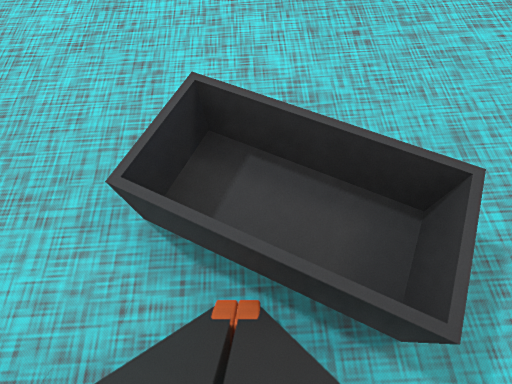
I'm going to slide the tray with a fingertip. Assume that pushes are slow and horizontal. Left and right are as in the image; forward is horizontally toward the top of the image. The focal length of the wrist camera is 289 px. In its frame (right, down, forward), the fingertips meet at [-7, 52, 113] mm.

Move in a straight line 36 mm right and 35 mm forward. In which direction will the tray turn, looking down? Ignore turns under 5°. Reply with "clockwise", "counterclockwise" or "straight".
counterclockwise

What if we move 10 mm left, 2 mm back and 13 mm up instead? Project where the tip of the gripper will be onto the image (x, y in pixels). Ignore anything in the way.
[206, 328]

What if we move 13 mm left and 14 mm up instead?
[198, 322]

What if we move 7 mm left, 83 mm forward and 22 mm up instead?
[224, 121]
